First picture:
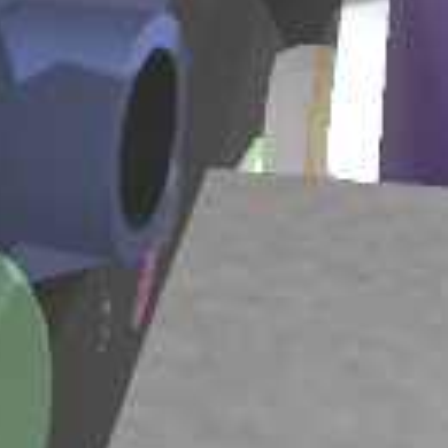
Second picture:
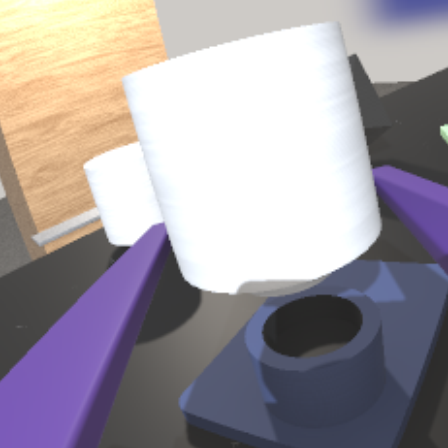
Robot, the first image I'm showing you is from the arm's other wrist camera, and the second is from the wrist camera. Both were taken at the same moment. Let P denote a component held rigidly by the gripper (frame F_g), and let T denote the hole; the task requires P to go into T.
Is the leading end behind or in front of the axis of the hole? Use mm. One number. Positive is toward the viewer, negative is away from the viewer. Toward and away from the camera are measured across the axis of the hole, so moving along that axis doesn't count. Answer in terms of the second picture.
1.0

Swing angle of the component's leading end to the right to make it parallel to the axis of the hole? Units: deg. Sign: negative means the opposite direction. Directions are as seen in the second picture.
-2

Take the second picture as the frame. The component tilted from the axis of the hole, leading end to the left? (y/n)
No

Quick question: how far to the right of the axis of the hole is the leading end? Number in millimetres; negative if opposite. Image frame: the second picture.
-4.0

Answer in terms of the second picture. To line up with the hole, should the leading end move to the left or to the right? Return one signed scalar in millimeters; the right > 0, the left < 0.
4.0

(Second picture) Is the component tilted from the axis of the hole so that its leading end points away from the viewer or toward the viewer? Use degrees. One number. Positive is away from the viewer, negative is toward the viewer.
-4

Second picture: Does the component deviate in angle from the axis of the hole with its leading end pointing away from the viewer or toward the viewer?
Toward

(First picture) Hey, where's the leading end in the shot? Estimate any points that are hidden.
[272, 140]

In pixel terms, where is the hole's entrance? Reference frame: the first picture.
[150, 139]

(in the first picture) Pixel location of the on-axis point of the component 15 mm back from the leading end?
[364, 147]

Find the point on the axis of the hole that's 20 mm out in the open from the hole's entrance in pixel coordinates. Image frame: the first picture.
[264, 156]

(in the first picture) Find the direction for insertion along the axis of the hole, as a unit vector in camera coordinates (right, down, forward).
[-0.99, -0.14, 0.00]

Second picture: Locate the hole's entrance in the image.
[312, 323]

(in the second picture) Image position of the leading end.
[287, 271]

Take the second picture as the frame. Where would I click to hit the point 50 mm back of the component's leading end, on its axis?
[243, 101]

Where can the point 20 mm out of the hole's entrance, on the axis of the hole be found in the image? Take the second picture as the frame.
[301, 270]

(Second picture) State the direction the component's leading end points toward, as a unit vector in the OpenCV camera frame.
[0.25, 0.94, 0.25]

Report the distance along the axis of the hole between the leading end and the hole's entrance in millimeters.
21.4 mm

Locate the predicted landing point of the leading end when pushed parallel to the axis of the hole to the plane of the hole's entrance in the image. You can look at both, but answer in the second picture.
[299, 328]

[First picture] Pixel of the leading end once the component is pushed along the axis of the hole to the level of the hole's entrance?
[148, 121]
